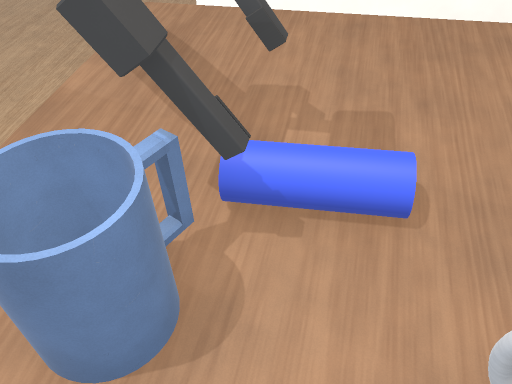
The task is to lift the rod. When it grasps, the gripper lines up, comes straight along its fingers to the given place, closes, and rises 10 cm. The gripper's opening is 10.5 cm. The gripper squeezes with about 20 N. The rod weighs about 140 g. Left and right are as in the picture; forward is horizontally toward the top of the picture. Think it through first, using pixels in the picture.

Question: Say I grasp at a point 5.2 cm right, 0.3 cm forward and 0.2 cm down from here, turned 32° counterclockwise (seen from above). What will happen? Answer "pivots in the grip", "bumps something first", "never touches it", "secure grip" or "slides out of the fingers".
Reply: Open fingertips: (310, 48) and (395, 133)
Their height above the table: 7.3 cm
Way in: clear.
Between the pads: nothing. They close 3.3 cm short of it.
Answer: never touches it
